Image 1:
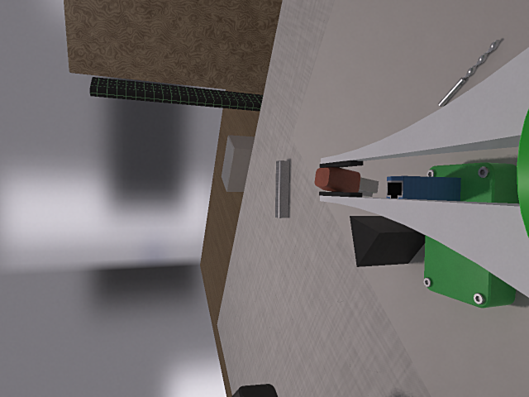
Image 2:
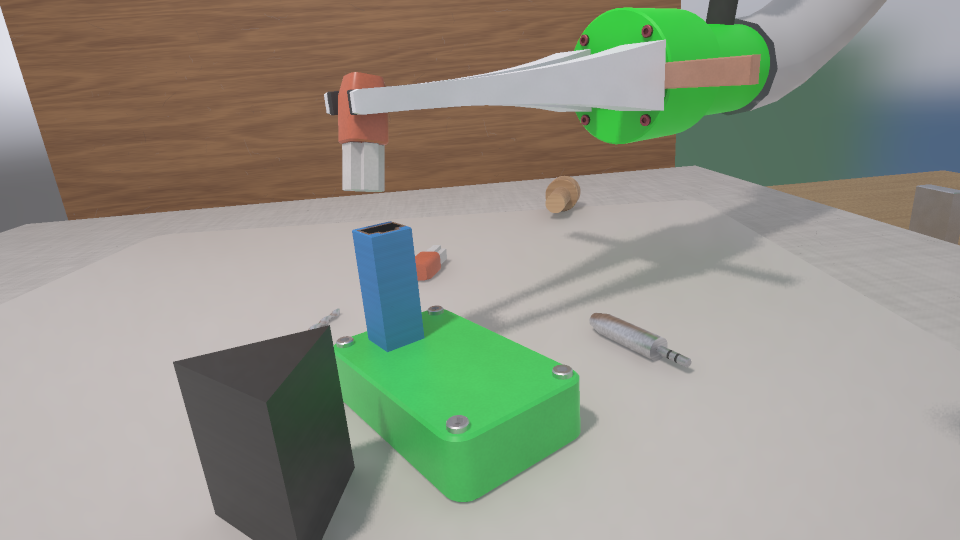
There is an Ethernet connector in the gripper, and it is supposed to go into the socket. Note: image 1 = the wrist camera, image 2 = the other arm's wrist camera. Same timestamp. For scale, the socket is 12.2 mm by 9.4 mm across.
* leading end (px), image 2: (363, 191)
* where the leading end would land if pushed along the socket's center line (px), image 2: (369, 230)
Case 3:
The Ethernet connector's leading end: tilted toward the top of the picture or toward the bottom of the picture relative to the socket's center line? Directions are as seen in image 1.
down
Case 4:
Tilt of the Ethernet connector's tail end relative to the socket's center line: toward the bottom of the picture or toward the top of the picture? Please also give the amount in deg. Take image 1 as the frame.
7.4° up
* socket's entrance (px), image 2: (381, 228)
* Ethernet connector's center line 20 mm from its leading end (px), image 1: (344, 181)
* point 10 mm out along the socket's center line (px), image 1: (379, 188)
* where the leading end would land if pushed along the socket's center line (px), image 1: (389, 187)
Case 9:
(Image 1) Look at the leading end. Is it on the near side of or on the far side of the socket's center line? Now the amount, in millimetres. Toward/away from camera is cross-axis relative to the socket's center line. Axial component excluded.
4.2 mm to the far side
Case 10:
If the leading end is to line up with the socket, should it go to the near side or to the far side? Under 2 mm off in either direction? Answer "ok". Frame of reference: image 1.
near side
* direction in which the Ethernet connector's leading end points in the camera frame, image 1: [0.83, 0.12, 0.54]
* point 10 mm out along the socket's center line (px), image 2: (377, 198)
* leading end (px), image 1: (370, 187)
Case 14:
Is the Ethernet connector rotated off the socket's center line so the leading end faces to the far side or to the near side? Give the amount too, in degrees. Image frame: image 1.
12.2° to the far side
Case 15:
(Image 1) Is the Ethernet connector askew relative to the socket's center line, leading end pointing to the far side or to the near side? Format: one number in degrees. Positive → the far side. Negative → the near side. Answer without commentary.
12.2
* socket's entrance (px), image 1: (394, 188)
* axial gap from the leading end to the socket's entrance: 13.2 mm
